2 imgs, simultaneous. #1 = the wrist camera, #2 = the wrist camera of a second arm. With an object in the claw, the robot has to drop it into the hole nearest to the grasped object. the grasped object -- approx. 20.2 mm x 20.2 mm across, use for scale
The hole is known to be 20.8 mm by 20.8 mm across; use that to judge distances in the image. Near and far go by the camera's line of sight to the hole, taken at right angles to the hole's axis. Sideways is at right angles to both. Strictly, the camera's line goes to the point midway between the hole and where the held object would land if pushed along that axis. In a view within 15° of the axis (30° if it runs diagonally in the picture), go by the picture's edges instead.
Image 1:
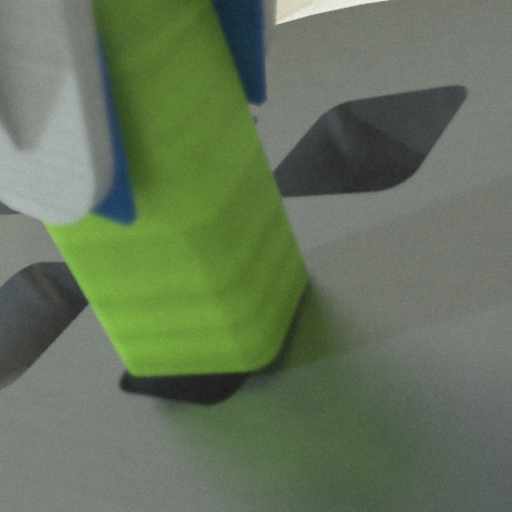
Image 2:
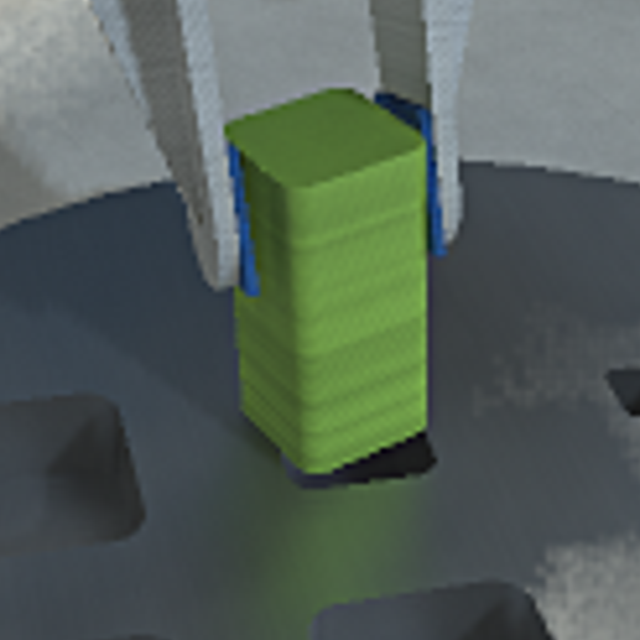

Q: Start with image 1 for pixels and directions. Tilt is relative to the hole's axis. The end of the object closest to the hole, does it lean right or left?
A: It leans left.
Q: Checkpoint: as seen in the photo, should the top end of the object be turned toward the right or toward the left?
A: left
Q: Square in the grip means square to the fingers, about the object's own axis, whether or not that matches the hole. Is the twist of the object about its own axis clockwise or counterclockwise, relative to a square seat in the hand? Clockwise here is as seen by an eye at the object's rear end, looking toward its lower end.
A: counterclockwise
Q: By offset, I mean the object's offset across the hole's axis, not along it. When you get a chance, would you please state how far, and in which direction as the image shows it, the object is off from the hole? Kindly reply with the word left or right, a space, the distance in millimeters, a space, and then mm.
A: right 2.4 mm
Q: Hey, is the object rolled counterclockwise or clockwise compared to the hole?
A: counterclockwise
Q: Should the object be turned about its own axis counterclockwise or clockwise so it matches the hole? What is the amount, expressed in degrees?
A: clockwise, 17°
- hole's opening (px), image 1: (210, 337)
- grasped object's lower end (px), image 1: (220, 318)
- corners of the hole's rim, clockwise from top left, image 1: (198, 281), (313, 285), (225, 409), (108, 389)
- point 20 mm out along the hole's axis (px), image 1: (127, 212)
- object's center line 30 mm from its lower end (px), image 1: (119, 98)
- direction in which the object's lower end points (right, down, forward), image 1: [0.28, 0.78, 0.57]
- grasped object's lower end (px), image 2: (333, 414)
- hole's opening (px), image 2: (348, 430)
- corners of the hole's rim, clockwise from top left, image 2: (257, 390), (398, 372), (443, 472), (293, 493)
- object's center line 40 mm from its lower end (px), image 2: (322, 160)
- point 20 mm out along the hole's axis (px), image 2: (358, 318)
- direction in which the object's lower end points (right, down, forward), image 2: [0.06, 0.81, 0.58]
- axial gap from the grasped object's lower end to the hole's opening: 1.9 mm
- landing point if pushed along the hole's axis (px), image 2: (332, 423)
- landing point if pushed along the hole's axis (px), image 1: (227, 329)
